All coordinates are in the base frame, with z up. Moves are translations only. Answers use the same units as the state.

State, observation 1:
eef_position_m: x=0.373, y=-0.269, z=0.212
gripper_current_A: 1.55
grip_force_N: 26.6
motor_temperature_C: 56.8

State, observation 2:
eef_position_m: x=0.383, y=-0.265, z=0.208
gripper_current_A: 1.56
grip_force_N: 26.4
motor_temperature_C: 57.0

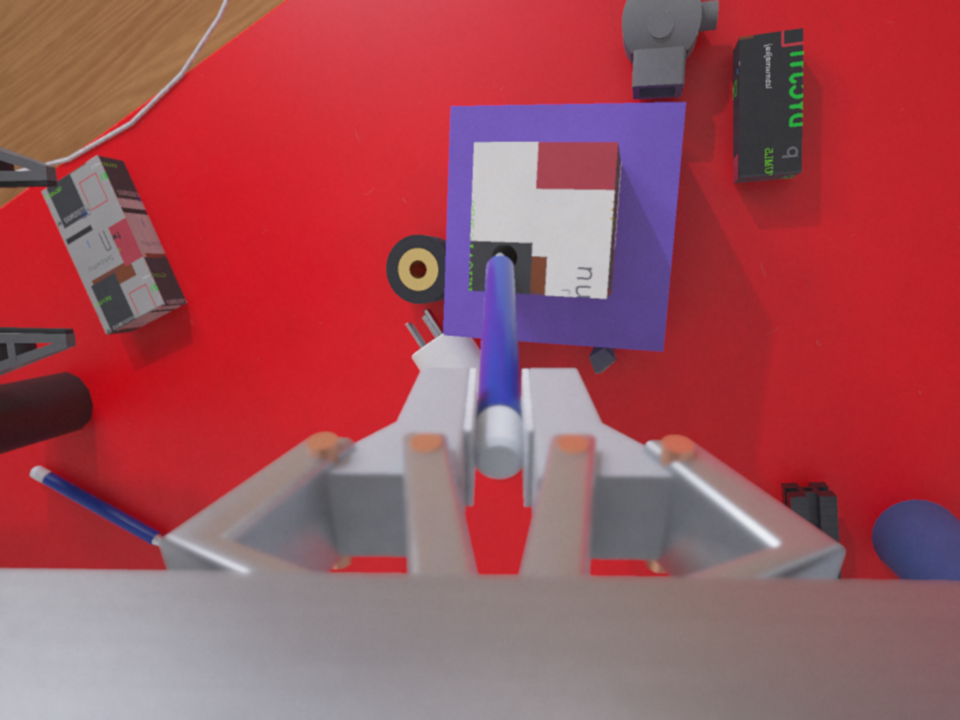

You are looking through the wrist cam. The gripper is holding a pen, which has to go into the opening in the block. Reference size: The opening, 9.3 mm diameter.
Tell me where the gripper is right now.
x=0.383, y=-0.265, z=0.208
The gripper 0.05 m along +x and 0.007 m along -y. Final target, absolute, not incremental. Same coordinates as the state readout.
x=0.433, y=-0.272, z=0.208
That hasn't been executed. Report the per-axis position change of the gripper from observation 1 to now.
x=0.010, y=0.004, z=-0.004
